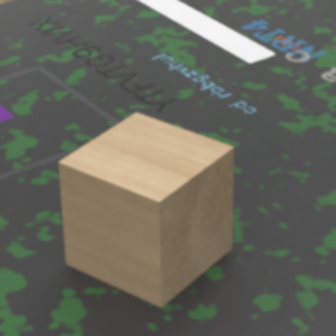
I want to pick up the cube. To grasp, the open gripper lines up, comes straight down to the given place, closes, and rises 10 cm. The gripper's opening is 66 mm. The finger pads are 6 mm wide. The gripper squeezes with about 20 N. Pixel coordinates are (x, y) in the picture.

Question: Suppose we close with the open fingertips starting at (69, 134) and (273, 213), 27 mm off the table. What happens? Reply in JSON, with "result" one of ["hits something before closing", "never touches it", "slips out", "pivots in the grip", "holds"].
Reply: {"result": "holds"}
